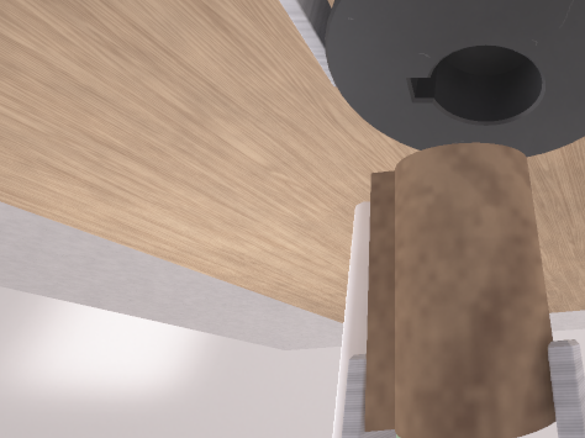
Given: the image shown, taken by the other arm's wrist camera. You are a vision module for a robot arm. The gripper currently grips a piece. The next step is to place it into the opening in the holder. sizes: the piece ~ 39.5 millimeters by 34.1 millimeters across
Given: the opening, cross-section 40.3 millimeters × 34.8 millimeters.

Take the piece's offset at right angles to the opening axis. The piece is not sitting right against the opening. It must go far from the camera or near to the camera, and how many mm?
Far from the camera, by 3.3 mm.
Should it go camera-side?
No.
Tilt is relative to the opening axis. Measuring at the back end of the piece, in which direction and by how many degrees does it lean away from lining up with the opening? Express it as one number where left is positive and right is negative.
-5.7°
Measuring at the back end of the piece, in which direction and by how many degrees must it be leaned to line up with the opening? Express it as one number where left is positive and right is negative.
+5.7°
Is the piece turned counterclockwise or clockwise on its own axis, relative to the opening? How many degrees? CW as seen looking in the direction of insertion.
Counterclockwise, 4.4°
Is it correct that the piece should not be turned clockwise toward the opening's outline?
No
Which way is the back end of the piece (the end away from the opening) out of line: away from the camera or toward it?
Away from the camera
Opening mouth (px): [485, 90]
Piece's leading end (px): [462, 169]
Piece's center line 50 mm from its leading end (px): [478, 393]
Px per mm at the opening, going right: 3.2
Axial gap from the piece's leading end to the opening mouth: 29.8 mm
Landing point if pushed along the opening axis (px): [465, 83]
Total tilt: 11.5°
